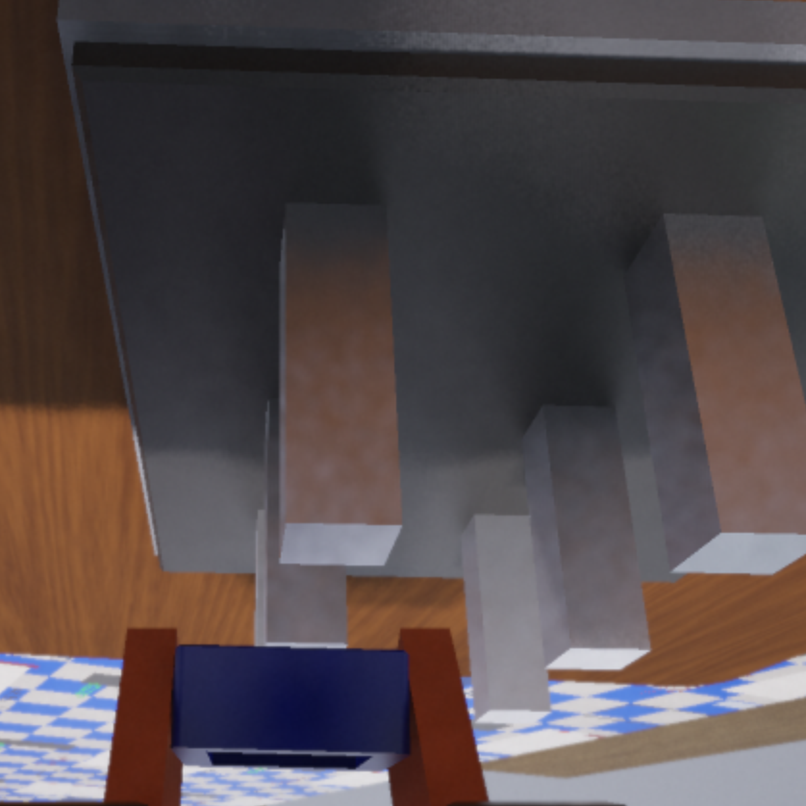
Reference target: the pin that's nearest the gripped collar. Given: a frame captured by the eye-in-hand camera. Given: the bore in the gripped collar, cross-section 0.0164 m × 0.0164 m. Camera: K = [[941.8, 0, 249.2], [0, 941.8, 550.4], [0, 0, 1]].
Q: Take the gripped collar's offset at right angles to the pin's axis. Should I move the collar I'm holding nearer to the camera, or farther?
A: I should move it nearer.

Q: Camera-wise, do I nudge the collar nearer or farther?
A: nearer

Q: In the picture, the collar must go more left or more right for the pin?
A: More right

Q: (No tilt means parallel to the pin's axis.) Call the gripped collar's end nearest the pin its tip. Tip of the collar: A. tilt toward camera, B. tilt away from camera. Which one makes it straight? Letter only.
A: B

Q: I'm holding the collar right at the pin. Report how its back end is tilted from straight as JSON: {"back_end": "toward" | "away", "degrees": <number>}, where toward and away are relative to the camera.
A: {"back_end": "away", "degrees": 4}
